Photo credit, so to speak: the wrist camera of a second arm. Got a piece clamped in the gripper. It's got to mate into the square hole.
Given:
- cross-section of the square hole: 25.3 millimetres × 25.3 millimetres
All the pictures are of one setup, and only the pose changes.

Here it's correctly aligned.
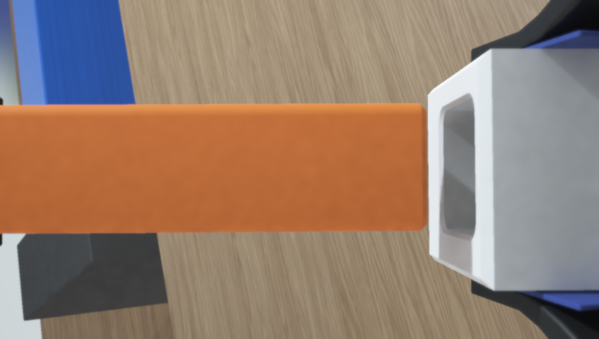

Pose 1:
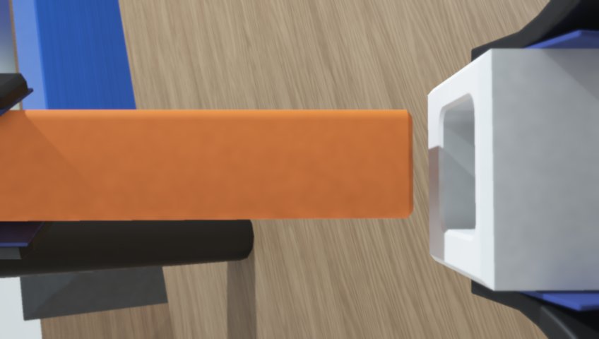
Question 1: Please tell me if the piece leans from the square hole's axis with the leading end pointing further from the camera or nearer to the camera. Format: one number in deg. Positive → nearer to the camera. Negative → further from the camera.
-2

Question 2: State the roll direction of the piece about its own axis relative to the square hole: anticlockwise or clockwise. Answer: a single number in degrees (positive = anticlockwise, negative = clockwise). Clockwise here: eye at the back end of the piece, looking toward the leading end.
0

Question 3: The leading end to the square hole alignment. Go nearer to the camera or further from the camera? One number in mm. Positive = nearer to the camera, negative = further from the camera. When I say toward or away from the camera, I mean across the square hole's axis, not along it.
19.6

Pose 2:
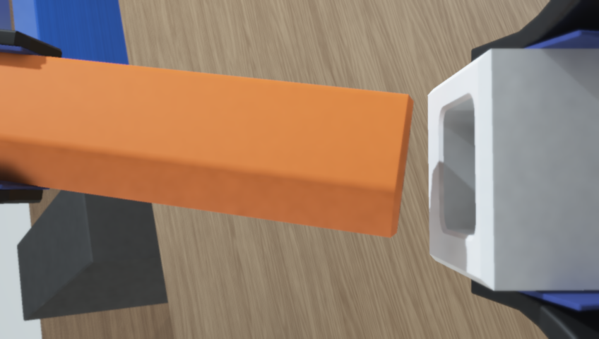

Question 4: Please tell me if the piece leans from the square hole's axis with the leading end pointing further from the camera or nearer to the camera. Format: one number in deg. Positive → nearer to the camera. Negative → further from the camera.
11

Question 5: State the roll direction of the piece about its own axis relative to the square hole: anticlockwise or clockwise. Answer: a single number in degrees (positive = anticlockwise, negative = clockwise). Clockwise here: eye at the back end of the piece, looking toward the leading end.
25

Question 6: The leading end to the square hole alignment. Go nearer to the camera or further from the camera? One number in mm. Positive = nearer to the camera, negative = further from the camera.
5.1

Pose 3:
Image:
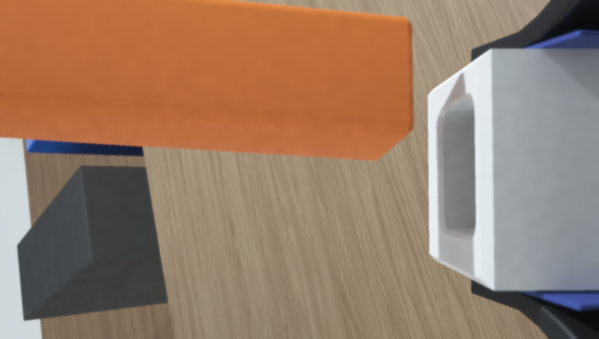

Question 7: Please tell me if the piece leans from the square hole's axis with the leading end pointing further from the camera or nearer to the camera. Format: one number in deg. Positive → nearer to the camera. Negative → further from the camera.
-8

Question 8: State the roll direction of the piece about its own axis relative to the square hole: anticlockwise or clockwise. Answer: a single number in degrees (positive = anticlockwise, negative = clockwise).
11

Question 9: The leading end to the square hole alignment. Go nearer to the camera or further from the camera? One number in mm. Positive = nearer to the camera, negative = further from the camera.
2.6

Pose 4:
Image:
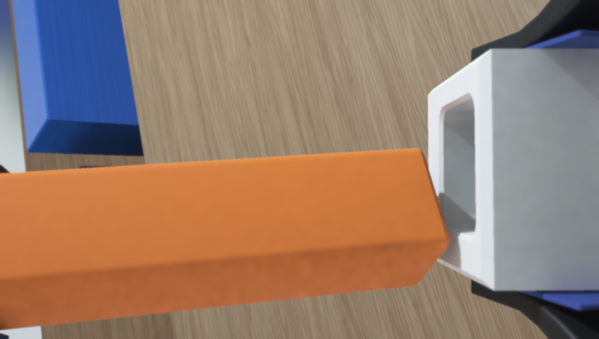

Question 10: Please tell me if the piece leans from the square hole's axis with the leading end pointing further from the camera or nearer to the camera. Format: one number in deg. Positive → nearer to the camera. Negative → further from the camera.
-11

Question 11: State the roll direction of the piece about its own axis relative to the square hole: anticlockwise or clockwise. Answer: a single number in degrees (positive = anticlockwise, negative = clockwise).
29

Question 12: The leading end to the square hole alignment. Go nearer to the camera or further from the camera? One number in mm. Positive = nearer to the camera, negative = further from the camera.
11.3
